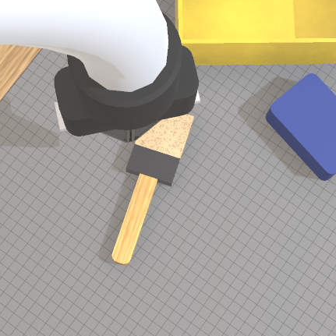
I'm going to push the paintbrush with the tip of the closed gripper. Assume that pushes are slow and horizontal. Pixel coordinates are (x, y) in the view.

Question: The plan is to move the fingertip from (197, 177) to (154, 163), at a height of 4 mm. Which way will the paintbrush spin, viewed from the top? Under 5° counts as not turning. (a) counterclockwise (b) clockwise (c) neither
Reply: a
